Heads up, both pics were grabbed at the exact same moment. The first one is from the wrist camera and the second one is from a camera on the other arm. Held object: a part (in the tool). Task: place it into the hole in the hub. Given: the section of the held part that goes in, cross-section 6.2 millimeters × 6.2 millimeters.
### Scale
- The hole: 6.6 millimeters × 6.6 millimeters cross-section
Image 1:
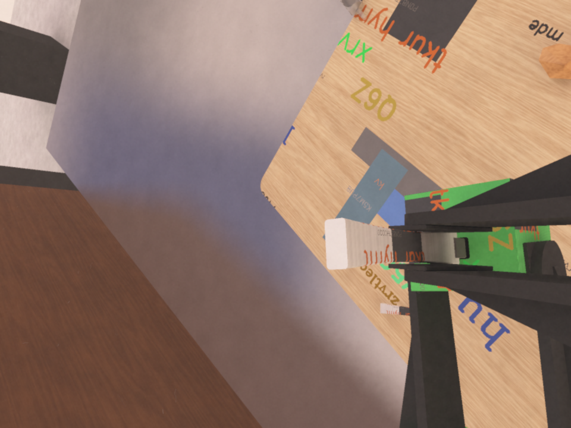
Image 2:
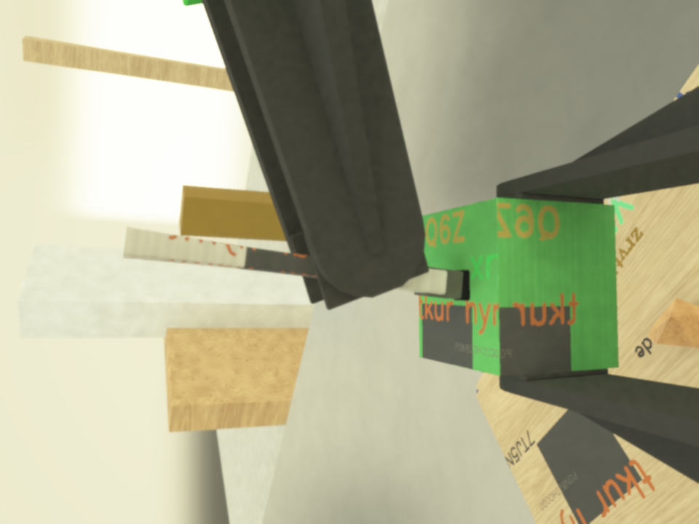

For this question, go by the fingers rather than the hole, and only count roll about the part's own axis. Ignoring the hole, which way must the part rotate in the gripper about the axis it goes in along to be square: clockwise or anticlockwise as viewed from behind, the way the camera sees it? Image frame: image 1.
clockwise
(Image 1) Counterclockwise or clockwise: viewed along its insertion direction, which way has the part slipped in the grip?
It has slipped counterclockwise in the grip.
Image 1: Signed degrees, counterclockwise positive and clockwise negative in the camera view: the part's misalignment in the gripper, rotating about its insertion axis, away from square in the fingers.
5°
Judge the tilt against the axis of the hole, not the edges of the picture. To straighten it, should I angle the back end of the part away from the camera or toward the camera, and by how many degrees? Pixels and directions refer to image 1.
Away from the camera, 6 degrees
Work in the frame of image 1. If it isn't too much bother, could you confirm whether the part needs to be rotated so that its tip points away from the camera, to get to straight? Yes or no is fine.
No
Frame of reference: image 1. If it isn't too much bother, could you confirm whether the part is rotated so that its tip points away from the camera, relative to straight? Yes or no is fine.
Yes
